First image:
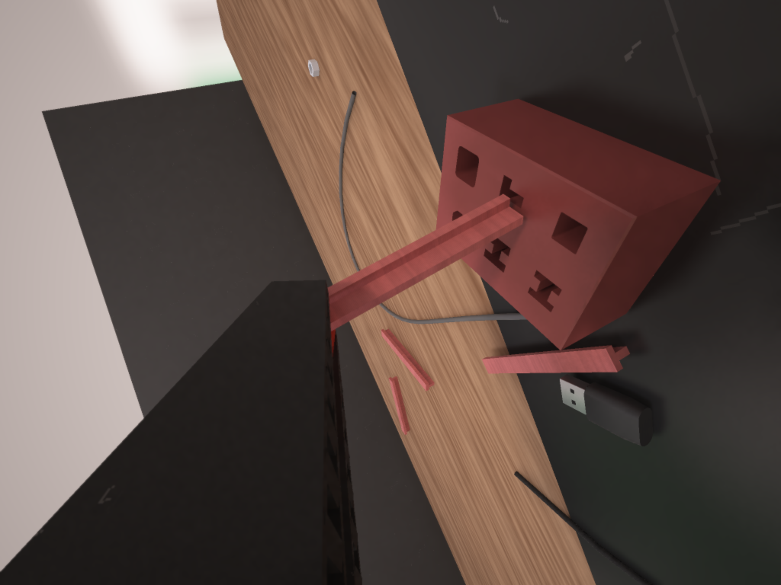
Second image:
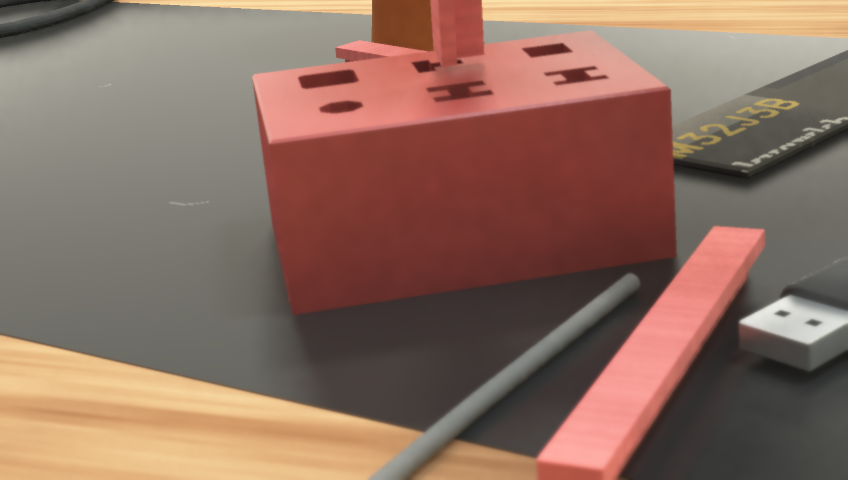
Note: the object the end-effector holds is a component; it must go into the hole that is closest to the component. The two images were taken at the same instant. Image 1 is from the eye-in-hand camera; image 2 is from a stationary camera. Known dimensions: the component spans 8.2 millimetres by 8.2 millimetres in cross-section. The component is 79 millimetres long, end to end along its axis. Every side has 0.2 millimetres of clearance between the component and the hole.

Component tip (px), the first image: (512, 212)
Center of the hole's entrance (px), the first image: (511, 195)
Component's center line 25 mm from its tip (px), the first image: (436, 254)
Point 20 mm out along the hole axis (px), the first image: (452, 216)
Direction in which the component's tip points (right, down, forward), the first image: [0.86, -0.48, 0.18]
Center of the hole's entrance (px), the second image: (438, 64)
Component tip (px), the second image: (460, 54)
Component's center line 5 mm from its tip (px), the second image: (458, 28)
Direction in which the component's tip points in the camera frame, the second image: [0.06, 0.85, 0.52]
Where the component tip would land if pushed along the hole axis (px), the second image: (461, 65)
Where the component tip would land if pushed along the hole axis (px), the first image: (517, 211)
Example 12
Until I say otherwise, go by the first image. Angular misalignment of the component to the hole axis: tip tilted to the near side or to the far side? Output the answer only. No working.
Near side
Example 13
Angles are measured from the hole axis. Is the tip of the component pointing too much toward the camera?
Yes
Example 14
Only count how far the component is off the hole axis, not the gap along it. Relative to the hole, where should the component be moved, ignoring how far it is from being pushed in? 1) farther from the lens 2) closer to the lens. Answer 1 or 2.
1
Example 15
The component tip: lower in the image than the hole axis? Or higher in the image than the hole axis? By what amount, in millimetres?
4.5 mm lower
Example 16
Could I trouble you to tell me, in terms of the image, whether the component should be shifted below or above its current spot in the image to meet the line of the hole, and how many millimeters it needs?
Above, 4.5 mm
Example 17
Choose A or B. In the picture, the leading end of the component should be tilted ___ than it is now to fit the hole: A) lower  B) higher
A
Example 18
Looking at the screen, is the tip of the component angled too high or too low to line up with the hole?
Too high
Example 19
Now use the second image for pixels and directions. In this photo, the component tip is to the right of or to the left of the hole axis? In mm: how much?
4.0 mm right
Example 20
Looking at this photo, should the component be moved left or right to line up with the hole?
It should be moved left.
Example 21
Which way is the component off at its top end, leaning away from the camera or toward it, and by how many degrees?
Toward the camera, 10.8°
